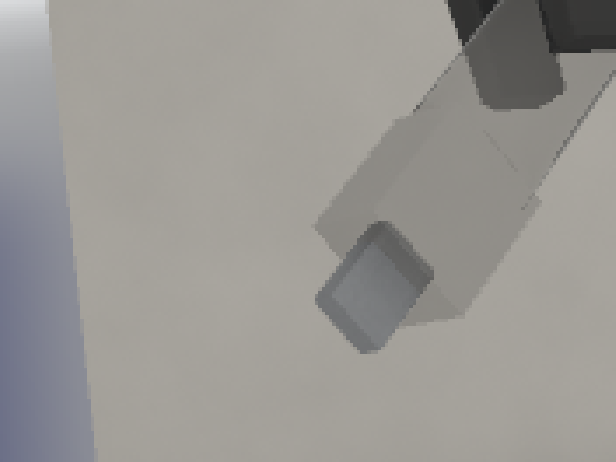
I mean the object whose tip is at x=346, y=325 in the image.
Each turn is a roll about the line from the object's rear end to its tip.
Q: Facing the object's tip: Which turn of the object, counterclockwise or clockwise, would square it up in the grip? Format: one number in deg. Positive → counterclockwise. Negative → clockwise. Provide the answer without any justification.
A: 17

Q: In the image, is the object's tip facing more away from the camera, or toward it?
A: toward

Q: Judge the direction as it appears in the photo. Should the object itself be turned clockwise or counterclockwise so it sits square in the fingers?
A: counterclockwise

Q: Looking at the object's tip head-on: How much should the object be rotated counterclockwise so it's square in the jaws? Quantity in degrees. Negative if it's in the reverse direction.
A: 17
